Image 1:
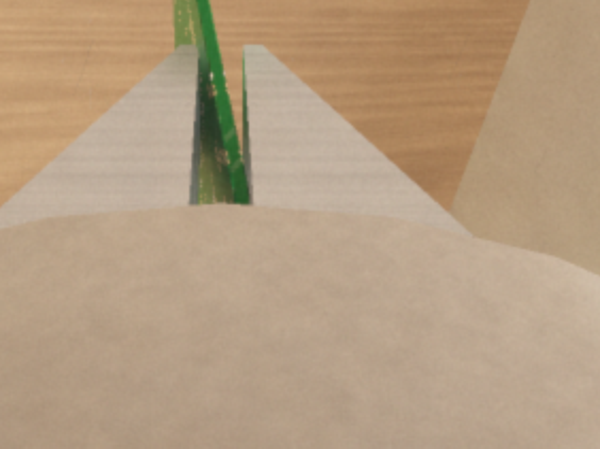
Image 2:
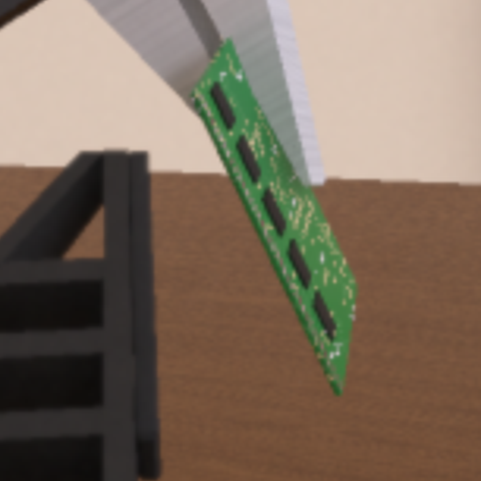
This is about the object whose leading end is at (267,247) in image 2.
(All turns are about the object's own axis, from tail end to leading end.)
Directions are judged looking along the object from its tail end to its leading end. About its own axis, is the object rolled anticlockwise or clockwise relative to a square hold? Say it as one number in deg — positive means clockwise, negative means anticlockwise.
-8
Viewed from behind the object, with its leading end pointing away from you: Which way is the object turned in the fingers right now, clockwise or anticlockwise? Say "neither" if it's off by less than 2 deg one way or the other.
anticlockwise
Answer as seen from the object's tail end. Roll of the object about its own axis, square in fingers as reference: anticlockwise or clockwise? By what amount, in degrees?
8 deg anticlockwise
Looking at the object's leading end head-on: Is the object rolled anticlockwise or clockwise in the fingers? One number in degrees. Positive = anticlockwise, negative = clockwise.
-8
